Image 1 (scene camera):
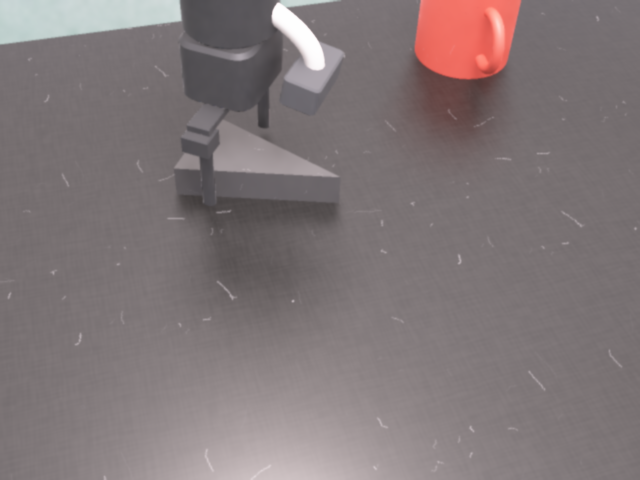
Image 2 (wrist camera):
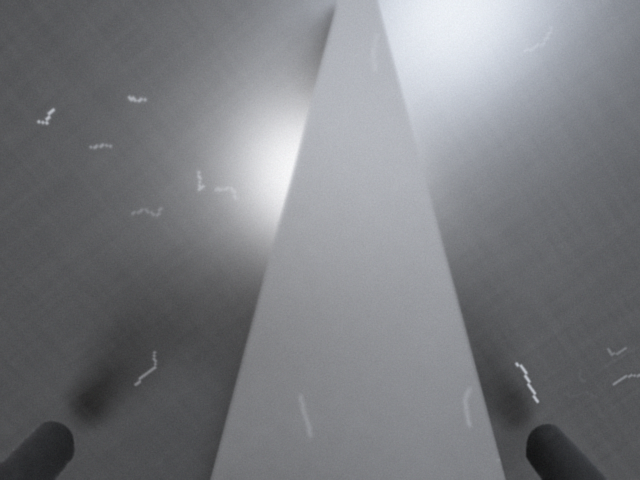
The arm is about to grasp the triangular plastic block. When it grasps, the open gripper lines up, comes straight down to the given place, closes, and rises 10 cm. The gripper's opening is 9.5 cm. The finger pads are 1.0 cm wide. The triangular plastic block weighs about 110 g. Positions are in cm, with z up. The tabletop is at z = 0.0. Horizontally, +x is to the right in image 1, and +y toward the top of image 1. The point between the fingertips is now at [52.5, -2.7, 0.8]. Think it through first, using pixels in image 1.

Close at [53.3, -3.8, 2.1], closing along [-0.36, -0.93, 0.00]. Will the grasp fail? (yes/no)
Open fingertips: [219, 196] and [270, 124]
Their height above the table: 2.1 cm
Way in: clear.
The fingers overlap it by 0.6 cm from their tips.
Width at the pads: 4.6 cm
Once gripped, the pads press on it about 15° from head-on.
Weight: about 110 g
Center of mass: [242, 165], 0.3 cm horizontally from the middle of where it's gripped
The pads can hold that.
Answer: no
